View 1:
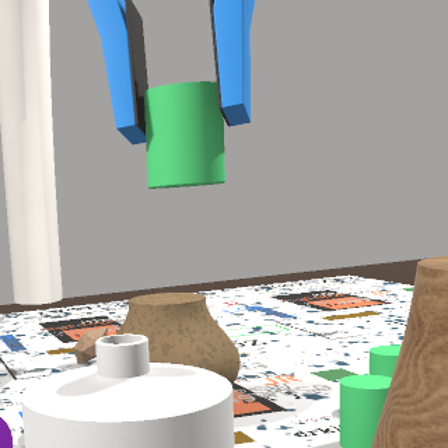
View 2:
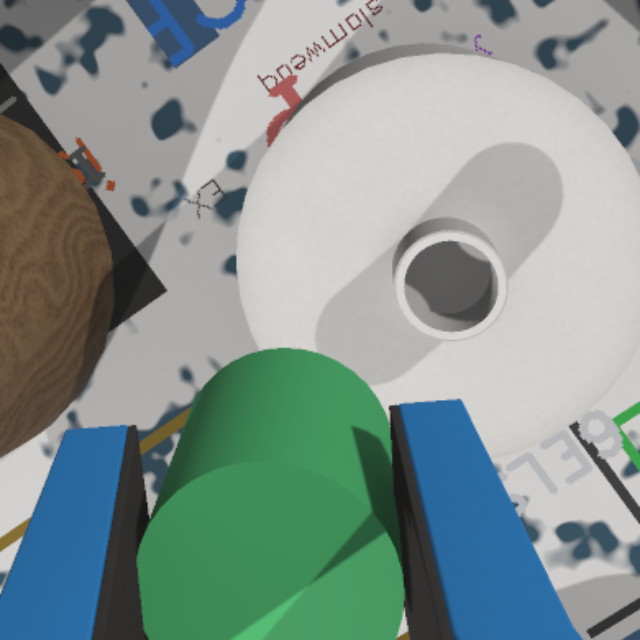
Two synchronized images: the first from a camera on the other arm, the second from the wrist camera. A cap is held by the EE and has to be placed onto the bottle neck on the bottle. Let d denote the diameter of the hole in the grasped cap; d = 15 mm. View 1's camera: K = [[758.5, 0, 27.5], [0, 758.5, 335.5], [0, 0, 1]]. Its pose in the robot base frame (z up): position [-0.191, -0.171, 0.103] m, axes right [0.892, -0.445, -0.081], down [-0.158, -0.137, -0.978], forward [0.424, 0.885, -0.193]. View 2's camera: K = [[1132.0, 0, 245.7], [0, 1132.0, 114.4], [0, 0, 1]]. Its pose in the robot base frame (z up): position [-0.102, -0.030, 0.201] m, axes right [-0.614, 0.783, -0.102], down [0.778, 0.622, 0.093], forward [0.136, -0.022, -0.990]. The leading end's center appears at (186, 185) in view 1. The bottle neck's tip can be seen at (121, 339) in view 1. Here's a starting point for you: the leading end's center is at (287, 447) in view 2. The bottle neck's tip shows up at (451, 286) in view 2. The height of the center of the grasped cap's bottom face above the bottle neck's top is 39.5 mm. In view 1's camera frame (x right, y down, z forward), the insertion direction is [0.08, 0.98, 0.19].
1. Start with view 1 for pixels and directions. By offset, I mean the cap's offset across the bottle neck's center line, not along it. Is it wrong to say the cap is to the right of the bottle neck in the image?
No
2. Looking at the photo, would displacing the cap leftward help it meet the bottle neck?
Yes
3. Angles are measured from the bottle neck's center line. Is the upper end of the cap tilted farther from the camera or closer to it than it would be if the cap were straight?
farther
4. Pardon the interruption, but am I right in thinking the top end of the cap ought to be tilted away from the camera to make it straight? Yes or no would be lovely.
No
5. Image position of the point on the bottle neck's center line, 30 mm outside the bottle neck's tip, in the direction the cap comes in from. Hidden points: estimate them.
(115, 228)
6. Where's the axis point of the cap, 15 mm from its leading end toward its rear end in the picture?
(184, 126)
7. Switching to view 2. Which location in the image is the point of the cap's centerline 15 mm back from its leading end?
(276, 527)
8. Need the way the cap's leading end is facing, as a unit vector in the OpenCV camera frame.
[0.10, -0.13, 0.99]
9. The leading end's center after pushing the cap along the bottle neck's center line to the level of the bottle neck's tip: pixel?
(308, 328)
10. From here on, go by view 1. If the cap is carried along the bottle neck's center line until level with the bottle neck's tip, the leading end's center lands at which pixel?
(192, 335)
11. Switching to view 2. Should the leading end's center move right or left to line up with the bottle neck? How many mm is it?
17.9 mm right
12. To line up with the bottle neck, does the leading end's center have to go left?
no
